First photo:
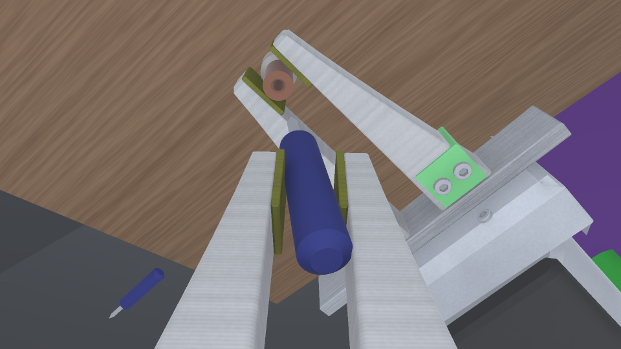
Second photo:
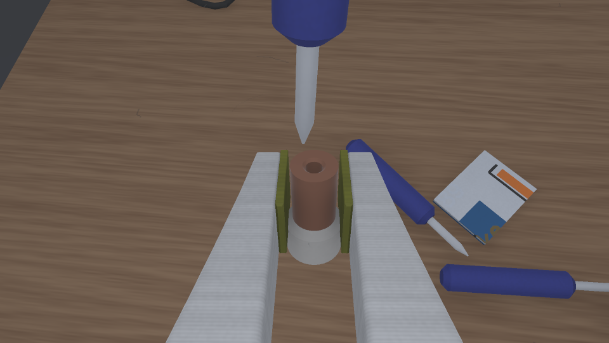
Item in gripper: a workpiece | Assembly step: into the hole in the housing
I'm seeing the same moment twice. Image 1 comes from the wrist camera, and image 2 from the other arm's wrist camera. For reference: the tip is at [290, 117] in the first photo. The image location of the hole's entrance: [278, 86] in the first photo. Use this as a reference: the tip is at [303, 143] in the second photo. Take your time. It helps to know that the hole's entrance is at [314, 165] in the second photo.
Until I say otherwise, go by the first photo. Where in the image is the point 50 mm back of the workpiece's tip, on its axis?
[316, 220]
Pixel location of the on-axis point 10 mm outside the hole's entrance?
[277, 96]
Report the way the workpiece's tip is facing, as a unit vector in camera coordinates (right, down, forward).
[-0.13, -0.48, 0.87]
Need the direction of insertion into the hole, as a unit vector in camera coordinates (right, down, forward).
[-0.05, -0.48, 0.88]
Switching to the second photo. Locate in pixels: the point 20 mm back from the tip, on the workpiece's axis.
[309, 20]
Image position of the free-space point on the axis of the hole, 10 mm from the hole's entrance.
[314, 121]
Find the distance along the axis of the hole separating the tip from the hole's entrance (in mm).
10.6 mm
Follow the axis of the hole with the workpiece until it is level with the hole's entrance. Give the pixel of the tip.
[304, 191]
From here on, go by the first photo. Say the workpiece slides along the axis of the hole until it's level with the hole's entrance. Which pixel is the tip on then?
[290, 105]
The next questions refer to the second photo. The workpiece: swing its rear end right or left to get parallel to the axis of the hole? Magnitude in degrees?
left, 3°
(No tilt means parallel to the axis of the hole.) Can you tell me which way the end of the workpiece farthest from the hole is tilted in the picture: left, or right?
Right
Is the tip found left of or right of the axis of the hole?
left
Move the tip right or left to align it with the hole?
right
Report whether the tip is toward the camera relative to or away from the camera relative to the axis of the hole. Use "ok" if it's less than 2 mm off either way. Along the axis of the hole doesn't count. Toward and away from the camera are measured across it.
toward
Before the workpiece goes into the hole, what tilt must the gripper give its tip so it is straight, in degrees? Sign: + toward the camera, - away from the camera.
+4°
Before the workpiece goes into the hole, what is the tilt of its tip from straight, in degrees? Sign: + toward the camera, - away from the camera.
-4°
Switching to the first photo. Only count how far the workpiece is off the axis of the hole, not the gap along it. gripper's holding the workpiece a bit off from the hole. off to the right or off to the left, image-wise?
to the right
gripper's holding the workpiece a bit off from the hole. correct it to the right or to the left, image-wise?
to the left
